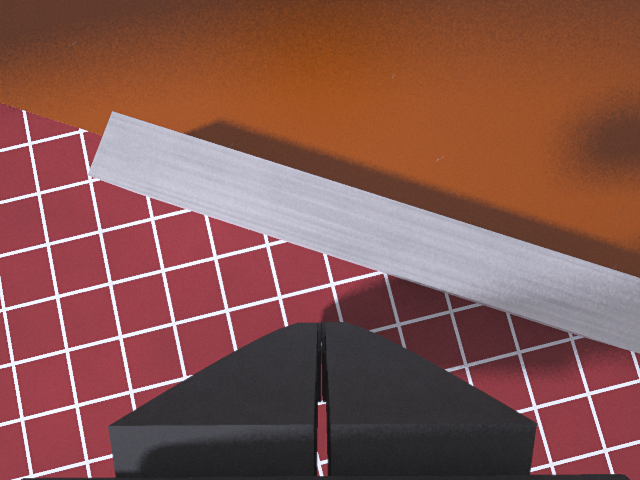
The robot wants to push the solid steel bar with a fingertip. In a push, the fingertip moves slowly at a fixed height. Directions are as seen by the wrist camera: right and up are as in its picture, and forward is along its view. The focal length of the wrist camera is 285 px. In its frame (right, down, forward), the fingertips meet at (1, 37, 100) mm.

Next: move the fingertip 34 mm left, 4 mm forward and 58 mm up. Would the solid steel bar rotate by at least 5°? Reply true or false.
true

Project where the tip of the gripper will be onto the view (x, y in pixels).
(228, 182)

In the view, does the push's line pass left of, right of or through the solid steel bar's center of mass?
Left of it
